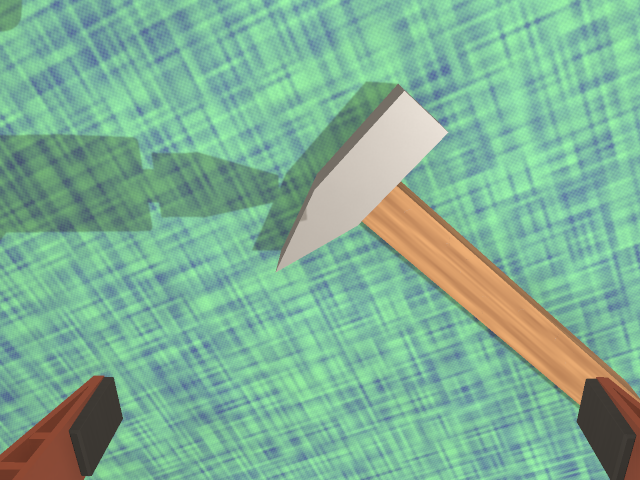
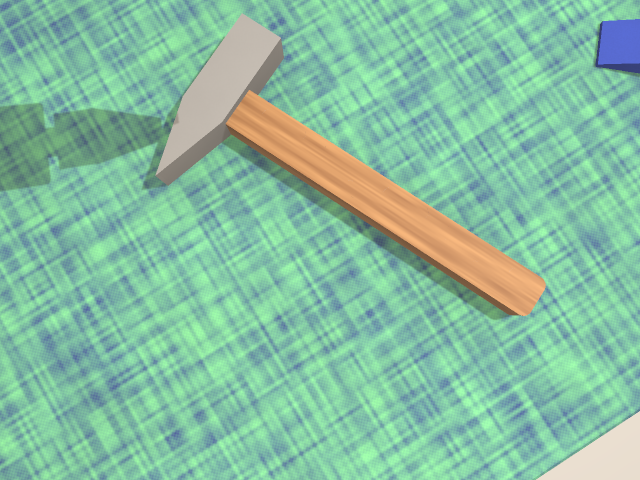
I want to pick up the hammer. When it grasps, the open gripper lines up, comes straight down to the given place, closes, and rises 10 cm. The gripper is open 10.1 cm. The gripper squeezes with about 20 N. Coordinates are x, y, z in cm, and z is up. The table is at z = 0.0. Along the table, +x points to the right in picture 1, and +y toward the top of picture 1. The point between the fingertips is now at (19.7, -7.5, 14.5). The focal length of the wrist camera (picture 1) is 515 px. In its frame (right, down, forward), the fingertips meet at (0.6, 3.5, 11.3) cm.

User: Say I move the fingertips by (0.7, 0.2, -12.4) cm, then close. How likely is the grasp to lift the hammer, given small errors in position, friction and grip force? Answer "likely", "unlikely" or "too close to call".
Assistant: likely
